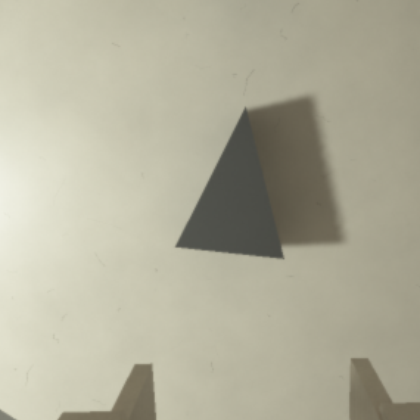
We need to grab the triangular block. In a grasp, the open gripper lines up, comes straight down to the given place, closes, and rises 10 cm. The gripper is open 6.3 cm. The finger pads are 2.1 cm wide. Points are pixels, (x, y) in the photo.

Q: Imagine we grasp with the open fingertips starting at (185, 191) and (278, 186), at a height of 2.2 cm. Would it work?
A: Yes.
